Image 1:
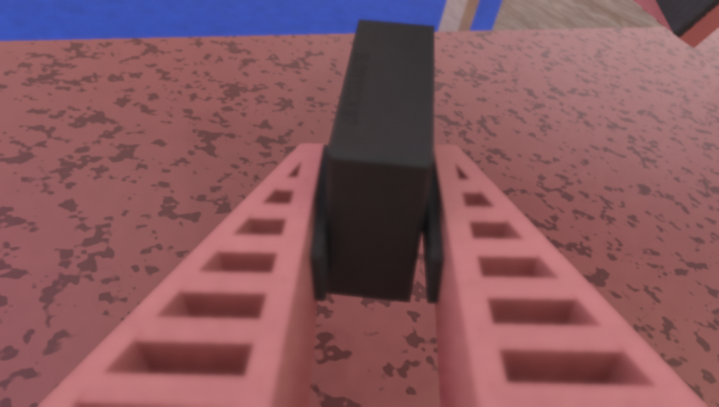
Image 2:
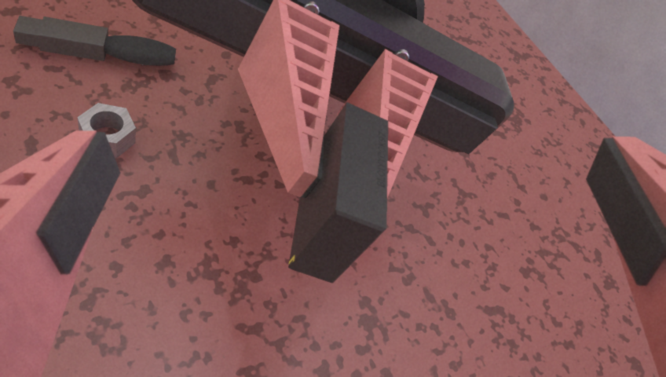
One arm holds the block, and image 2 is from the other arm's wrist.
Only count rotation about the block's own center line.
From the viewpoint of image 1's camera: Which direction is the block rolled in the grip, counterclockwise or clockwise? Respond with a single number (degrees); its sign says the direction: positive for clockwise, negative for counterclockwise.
3
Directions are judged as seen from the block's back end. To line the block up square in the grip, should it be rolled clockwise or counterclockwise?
counterclockwise
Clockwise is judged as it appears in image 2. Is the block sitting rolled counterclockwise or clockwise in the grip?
counterclockwise
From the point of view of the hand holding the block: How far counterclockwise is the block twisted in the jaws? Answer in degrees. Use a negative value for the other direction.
-3
